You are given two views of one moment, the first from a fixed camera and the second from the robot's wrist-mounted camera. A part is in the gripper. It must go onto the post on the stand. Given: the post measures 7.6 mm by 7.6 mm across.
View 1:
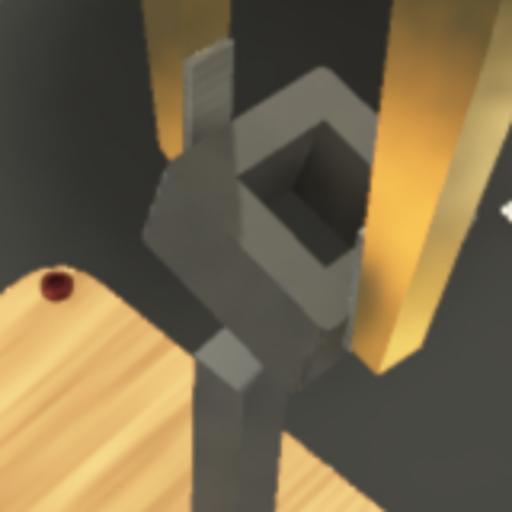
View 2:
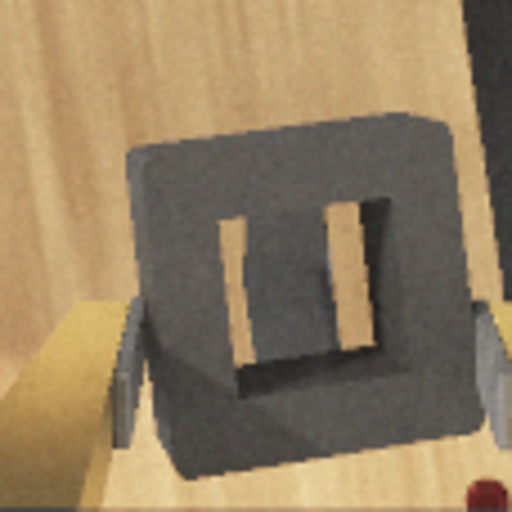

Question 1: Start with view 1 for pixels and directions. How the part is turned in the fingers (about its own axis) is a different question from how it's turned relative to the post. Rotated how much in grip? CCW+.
+7°
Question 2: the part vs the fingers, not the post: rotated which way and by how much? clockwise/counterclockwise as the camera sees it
counterclockwise, 7°
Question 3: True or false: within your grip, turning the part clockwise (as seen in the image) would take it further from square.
False
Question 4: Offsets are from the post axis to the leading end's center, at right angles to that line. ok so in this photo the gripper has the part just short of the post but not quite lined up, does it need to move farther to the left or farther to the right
farther to the left
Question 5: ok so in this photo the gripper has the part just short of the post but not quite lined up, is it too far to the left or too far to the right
too far to the right
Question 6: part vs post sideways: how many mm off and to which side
4.7 mm, right
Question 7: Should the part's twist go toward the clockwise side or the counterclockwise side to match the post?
counterclockwise
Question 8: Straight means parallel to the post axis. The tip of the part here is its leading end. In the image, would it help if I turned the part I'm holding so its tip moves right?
Yes
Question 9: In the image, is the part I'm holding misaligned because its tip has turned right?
No
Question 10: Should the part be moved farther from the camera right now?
No
